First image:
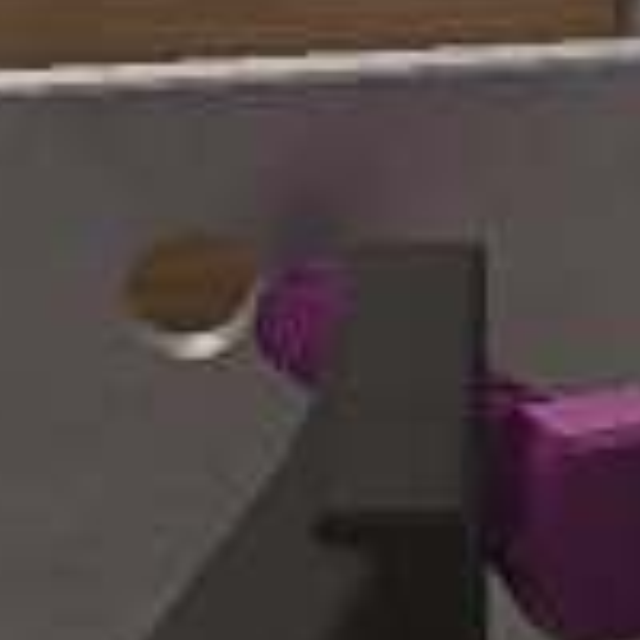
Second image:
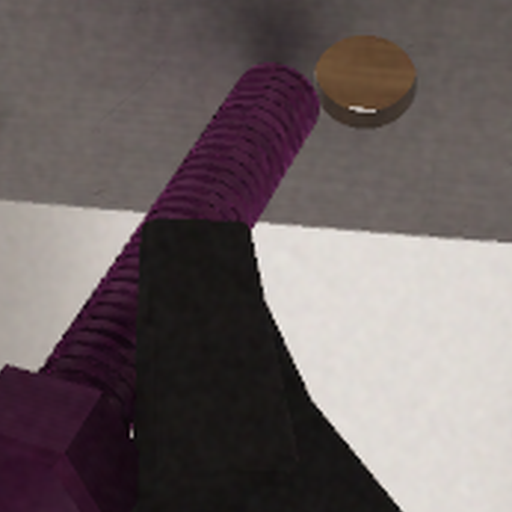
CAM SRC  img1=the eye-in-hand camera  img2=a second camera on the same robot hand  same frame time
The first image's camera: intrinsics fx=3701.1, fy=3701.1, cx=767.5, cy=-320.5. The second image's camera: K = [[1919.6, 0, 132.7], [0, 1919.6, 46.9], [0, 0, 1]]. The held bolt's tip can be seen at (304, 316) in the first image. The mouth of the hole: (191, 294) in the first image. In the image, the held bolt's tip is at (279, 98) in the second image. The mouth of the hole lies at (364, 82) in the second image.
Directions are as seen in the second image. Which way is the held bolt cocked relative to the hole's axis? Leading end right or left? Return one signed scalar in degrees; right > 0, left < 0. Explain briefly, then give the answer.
Leading end at (279, 98)
30 mm back along its center line: (95, 385)
If it were straight, that would be at (249, 349)
The difference has a component of 155.1 px left
At about 18.94 px/mm, that's 155.1 / 18.94 = 8.2 mm
Its rear end leans asin(8.2 / 30) = 16° that way, so its leading end points right
Final answer: 16
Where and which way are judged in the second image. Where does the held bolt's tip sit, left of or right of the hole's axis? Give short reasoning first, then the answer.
Leading end at (279, 98), hole at (364, 82)
Gap along the axis ≈ 3.7 mm
Pushed straight in, it lands at (282, 75)
Its miss has a component of 83.3 px left
Scale that way ≈ 14.9 px/mm
Offset = 83.3 / 14.9 = 5.6 mm
Final answer: Left
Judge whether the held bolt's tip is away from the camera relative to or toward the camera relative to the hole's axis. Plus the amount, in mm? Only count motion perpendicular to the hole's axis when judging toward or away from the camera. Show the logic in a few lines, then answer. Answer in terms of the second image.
The second image: leading end at (279, 98), hole at (364, 82)
The first image: leading end at (304, 316), hole at (191, 294)
Let g be the gap along the axis, d the offset away from the second image's camera, and s the offset to the right in the second image
s ≈ -5.6 mm
In the second image it looks 1.2 mm out along the axis: 0.43 g + 0.9 d + 0.05 s = 1.2
In the first image it looks 1.8 mm out along the axis: 0.39 g - 0.92 d - 0.06 s = 1.8
Solving: g = 3.6 mm, d = -0.1 mm
Final answer: 0.1 mm toward
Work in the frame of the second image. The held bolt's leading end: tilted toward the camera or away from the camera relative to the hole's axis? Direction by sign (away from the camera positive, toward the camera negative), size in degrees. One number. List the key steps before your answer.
Leading end at (279, 98)
30 mm back along its center line: (95, 385)
If it were straight, that would be at (249, 349)
The difference has a component of 64.4 px away from the camera
At about 15.97 px/mm, that's 64.4 / 15.97 = 4.0 mm
Its rear end leans asin(4.0 / 30) = 8° that way, so its leading end points toward the camera
Final answer: -8
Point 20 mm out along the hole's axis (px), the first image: (209, 460)
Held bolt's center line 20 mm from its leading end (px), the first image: (450, 415)
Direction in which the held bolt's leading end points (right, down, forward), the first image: [-0.45, -0.08, 0.89]
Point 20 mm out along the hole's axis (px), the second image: (361, 229)
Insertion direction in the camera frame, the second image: [0.12, -0.41, 0.90]
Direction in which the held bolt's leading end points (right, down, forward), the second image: [0.39, -0.49, 0.78]
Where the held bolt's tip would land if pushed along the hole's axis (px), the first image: (299, 288)
